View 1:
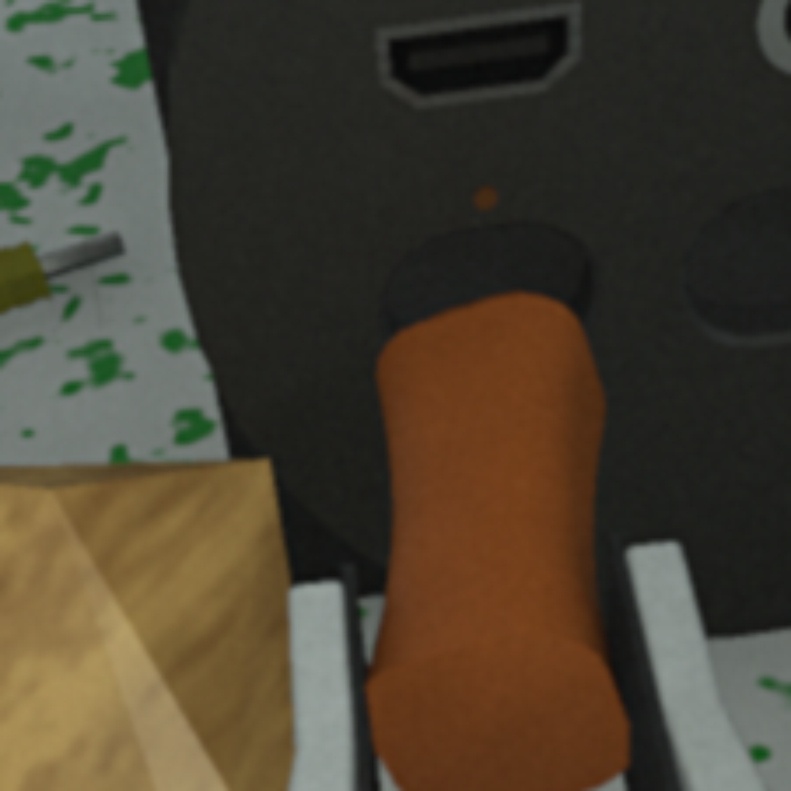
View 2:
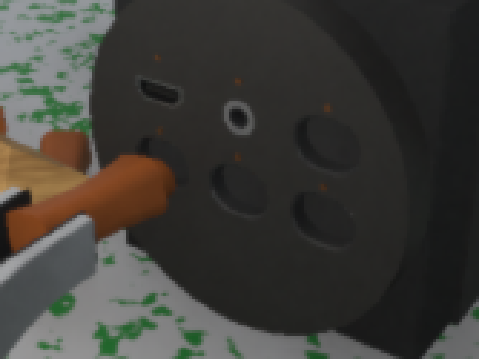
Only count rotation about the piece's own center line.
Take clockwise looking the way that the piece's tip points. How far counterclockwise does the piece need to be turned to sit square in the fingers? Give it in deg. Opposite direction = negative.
-15

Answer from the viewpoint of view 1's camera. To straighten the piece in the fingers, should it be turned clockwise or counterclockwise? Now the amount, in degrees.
clockwise, 15°

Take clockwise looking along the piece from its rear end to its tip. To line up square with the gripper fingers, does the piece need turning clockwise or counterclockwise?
clockwise

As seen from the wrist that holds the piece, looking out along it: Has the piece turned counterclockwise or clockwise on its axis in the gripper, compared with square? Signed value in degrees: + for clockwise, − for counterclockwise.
-15

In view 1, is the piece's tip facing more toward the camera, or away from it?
away
